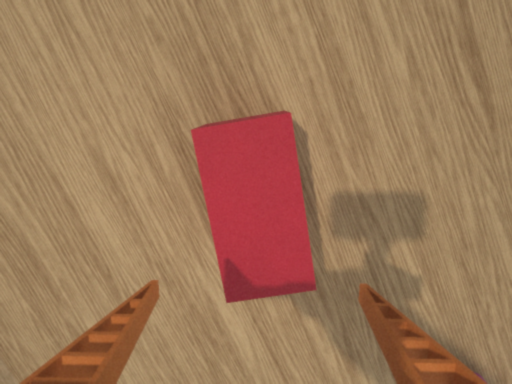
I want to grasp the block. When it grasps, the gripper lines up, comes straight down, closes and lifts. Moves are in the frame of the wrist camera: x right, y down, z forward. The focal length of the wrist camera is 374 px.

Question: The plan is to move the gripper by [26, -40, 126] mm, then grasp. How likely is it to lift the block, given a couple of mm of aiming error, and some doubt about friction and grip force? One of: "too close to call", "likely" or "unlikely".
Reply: unlikely

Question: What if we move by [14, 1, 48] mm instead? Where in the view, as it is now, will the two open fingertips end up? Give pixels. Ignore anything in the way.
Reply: [205, 268] and [360, 270]

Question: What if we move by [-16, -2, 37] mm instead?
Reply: [147, 267] and [309, 269]

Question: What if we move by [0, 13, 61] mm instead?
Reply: [185, 283] and [330, 285]

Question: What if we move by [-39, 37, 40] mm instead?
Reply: [104, 338] and [264, 341]

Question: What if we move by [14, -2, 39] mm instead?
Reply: [203, 266] and [364, 269]

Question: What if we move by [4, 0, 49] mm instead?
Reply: [188, 266] and [342, 268]
